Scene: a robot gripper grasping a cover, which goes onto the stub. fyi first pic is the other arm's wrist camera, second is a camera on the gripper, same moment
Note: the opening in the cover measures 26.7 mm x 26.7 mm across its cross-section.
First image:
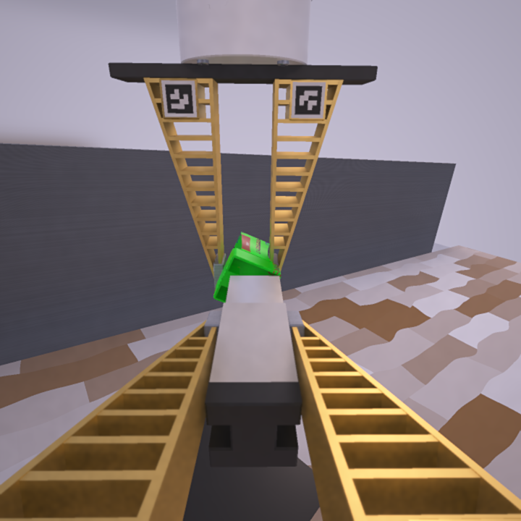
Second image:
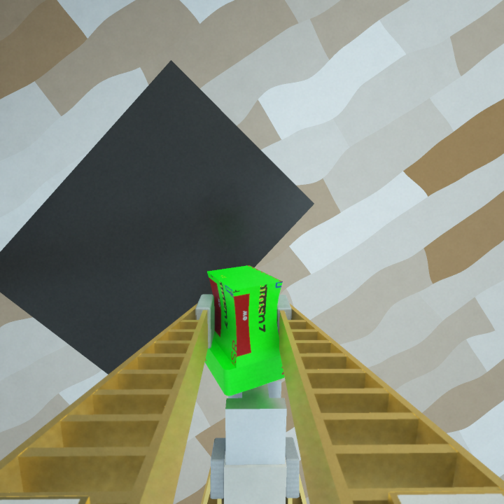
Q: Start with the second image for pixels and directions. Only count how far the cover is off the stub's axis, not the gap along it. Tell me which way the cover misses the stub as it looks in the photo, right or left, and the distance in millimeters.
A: Left, 4.3 millimeters

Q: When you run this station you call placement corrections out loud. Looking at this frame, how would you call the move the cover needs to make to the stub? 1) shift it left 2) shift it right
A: 2

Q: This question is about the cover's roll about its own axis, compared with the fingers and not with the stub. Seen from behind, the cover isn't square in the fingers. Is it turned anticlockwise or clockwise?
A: anticlockwise

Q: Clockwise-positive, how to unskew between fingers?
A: +25°

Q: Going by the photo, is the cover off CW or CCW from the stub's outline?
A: It's off 25° CCW.

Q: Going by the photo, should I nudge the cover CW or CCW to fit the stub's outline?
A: Nudge it 25° CW.

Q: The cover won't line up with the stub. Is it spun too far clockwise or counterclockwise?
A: It's spun 25° too far counterclockwise.

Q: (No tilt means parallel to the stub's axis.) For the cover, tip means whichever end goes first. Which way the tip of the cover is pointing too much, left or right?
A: It points too much to the right.

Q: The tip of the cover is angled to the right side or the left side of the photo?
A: It is angled to the right side.
